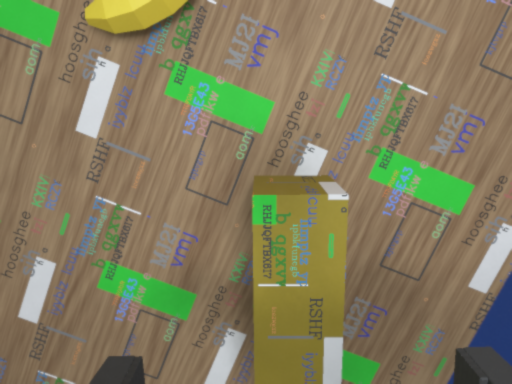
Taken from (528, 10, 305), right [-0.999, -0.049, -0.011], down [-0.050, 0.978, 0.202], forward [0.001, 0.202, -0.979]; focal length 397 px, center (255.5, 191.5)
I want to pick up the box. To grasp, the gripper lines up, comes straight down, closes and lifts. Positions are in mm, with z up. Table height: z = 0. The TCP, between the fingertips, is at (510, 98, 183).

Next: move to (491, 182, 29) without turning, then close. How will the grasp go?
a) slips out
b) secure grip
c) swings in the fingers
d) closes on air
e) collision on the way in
b

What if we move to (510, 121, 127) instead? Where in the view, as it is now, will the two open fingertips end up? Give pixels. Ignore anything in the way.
(177, 343) and (392, 338)
